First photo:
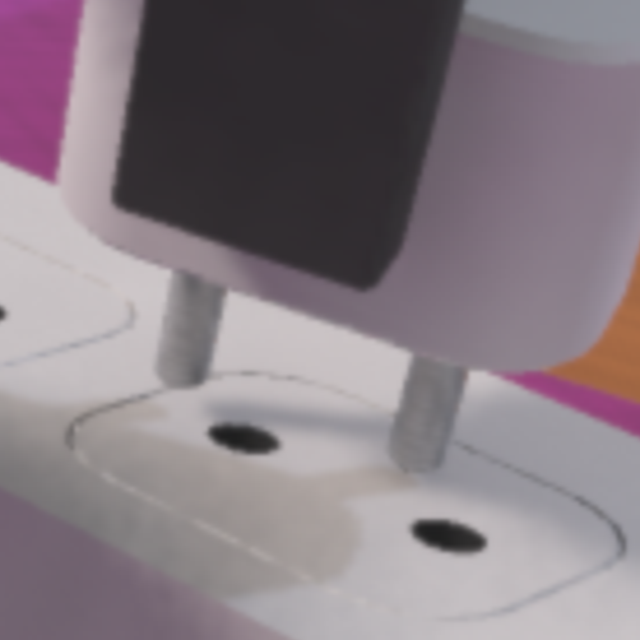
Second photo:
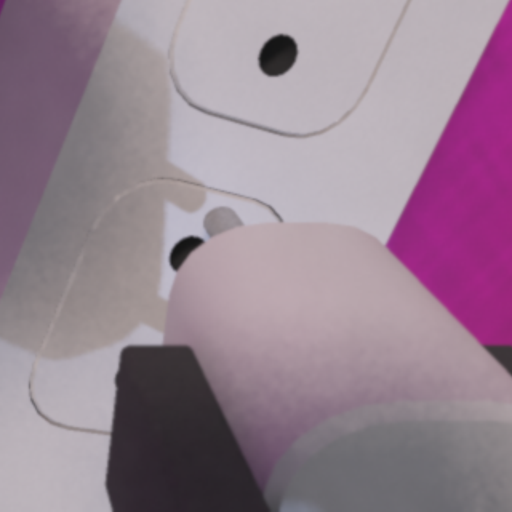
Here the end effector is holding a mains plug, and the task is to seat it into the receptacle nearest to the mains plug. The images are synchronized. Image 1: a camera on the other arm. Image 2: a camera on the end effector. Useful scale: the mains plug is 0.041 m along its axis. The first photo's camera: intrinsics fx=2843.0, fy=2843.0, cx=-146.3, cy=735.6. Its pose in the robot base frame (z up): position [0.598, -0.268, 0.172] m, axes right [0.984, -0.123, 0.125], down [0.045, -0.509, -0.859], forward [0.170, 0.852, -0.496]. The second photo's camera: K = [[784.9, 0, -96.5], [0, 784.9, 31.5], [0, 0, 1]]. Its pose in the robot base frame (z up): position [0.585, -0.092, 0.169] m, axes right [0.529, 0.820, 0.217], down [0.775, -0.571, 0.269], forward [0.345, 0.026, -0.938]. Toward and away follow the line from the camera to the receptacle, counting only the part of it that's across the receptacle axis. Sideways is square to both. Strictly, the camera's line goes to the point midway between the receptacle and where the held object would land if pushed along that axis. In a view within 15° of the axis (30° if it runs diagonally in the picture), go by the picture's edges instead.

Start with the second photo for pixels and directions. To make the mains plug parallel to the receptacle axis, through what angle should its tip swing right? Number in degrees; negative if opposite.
-12
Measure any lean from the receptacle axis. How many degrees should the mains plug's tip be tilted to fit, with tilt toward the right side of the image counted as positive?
-12°
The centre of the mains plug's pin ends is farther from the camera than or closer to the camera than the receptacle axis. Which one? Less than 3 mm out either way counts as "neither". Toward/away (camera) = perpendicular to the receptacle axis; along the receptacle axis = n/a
neither
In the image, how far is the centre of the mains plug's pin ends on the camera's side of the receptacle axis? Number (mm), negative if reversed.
1
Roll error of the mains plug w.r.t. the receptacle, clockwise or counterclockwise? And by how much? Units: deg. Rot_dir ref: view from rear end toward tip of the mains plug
20 degrees counterclockwise
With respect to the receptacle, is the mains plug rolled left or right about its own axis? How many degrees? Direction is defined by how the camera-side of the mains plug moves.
20 degrees left
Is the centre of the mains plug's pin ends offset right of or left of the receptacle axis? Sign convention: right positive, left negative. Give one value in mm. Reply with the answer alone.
8
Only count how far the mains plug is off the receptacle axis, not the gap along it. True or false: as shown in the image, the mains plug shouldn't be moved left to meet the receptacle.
False
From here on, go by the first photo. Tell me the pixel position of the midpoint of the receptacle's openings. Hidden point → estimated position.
(343, 486)
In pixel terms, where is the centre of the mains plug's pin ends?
(295, 417)
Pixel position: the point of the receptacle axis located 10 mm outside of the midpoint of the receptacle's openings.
(372, 361)
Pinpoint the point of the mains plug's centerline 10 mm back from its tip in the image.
(321, 307)
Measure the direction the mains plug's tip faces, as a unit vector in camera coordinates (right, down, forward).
[-0.08, 0.73, 0.68]
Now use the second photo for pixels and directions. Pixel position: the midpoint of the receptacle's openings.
(160, 316)
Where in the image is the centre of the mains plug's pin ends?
(209, 281)
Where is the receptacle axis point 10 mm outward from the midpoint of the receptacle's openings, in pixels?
(203, 366)
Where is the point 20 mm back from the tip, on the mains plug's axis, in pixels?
(277, 400)
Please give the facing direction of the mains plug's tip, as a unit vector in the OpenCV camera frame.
[0.00, -0.34, 0.94]
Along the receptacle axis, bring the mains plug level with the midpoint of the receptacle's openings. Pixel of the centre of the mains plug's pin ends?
(200, 273)
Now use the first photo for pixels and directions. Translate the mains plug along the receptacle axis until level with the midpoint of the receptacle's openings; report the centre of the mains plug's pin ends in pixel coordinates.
(290, 441)
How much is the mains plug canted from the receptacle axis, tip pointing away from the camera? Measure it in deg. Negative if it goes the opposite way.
13
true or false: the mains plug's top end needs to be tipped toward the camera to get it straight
false
